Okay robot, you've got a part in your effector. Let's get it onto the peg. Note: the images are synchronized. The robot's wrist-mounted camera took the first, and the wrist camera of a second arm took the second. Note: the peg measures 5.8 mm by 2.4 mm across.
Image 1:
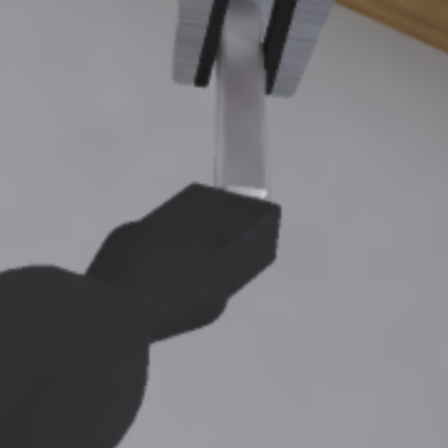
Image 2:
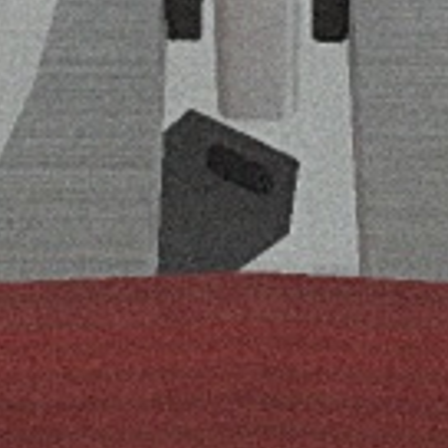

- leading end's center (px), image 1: (233, 221)
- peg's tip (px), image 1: (242, 199)
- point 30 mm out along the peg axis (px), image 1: (246, 379)
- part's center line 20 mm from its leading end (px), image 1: (125, 303)
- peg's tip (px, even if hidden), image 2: (257, 108)
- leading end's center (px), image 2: (240, 170)
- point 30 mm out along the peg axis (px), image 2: (257, 277)
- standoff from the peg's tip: 6.7 mm
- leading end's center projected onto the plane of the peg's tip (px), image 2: (239, 127)
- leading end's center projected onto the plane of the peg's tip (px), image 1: (233, 186)
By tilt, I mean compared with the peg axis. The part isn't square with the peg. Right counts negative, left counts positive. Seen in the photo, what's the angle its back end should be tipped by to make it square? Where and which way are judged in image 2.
-30°
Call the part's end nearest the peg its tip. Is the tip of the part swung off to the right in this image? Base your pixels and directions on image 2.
Yes.
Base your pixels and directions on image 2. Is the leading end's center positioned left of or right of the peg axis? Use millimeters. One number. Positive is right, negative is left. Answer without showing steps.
-1.3
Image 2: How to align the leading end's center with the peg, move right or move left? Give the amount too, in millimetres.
1.3 mm right
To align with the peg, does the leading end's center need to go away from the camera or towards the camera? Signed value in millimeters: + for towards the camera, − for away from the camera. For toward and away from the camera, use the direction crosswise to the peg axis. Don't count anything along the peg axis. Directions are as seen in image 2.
-1.5
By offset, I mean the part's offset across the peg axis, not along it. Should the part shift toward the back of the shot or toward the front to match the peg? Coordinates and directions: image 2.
Toward the back
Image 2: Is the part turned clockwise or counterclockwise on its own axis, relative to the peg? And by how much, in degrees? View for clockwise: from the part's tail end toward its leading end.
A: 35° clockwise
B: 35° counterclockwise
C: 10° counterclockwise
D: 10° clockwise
C
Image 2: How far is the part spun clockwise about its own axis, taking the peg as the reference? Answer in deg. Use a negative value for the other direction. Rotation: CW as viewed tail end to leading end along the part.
-10
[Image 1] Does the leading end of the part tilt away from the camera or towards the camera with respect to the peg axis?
away
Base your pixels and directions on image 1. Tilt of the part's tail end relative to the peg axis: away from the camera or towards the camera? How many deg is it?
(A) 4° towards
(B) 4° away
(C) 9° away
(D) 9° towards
D
